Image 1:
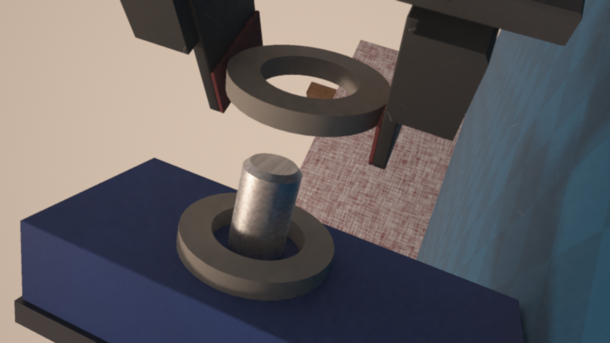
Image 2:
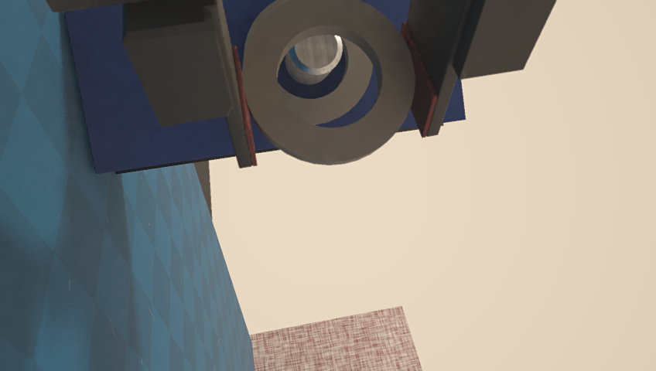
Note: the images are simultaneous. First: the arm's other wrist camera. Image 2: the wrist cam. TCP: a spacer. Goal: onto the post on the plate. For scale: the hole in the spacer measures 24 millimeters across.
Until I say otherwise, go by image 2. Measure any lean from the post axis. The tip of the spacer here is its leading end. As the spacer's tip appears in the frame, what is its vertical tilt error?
Tip tilted down
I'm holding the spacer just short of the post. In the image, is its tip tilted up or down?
Down
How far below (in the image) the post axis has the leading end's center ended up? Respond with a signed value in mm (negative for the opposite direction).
12
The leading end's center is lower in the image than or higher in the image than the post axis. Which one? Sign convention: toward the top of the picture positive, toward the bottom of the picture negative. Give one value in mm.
-12
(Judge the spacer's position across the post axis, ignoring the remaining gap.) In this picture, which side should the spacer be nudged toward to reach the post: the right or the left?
It should be nudged toward the left.
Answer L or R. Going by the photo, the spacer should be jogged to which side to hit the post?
L
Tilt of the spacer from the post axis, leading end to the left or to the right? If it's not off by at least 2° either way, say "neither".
neither
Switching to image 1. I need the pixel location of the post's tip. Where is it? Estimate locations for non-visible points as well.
(274,163)
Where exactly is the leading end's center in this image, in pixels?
(307,95)
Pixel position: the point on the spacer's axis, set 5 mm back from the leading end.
(310,76)
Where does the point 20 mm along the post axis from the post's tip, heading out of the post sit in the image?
(292,82)
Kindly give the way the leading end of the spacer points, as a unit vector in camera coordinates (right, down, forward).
[-0.15, 0.81, 0.57]
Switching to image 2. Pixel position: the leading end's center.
(327,83)
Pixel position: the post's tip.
(316,46)
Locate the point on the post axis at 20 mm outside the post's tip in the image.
(325,28)
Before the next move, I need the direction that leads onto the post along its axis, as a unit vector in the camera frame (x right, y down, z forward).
[-0.13, -0.08, 0.99]
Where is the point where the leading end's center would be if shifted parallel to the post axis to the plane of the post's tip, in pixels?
(320,90)
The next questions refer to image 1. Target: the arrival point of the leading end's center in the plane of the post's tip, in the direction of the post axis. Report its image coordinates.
(293,150)
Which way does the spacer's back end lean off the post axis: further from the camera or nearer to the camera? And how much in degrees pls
Nearer, 10°
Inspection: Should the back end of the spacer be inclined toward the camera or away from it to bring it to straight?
The back end should be inclined 10° away from the camera.
